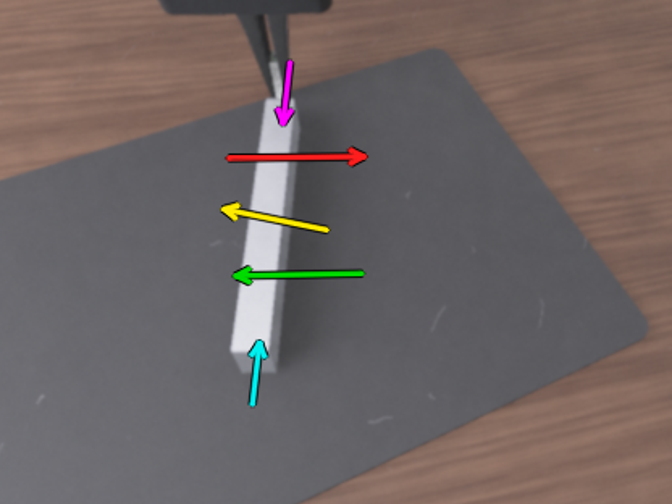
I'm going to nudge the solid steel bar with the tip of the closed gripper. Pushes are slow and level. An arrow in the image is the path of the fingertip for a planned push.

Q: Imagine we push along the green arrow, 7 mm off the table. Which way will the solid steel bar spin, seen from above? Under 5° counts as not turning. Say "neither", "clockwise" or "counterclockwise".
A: clockwise
